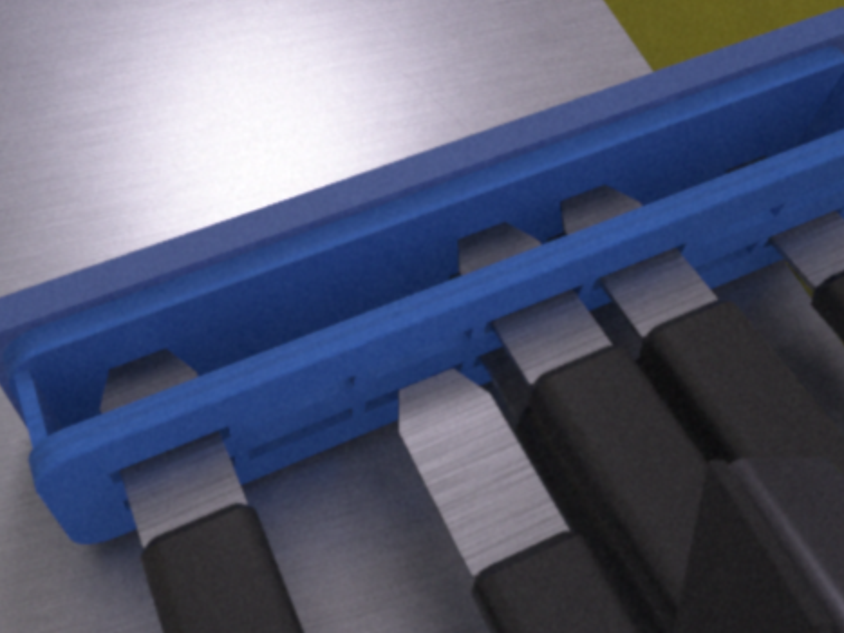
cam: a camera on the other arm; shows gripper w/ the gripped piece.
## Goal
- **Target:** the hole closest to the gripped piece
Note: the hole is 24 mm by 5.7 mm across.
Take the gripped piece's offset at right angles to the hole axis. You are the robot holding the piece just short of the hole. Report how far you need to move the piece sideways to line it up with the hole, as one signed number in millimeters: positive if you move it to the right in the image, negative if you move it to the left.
+2 mm
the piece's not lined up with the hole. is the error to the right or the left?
to the left
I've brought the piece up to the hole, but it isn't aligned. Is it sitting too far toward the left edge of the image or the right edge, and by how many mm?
The left edge, 2 mm
